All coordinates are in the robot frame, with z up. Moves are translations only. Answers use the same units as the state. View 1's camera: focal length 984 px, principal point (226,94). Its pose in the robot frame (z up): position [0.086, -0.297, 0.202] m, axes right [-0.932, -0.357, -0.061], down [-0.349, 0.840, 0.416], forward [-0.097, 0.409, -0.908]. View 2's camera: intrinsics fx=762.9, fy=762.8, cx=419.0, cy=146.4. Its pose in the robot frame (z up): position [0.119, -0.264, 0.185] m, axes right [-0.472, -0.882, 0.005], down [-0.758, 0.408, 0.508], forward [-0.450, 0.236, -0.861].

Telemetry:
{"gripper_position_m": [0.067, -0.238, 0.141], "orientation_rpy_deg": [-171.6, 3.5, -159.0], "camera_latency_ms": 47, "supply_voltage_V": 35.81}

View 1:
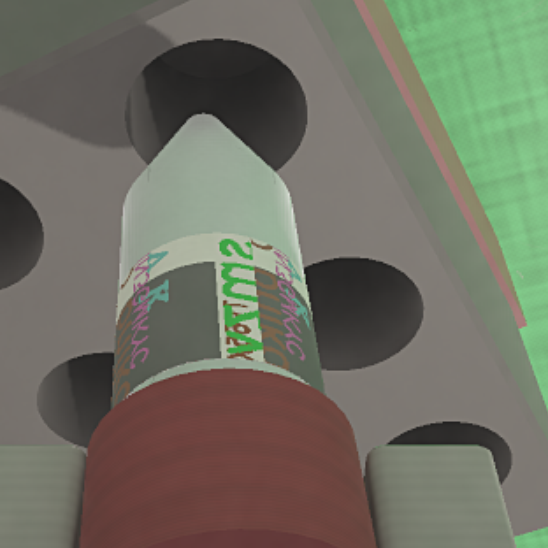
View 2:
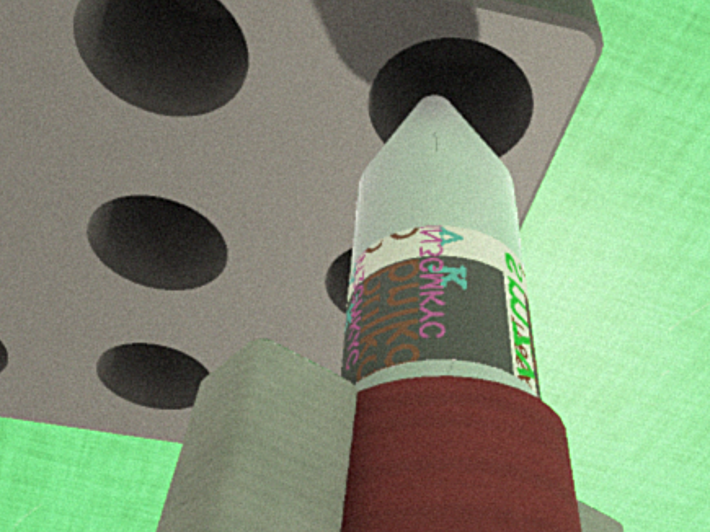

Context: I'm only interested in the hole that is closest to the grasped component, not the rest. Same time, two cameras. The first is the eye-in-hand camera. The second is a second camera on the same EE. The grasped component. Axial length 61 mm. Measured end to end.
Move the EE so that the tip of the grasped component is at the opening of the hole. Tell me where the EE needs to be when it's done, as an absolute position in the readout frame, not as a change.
[0.066, -0.240, 0.141]
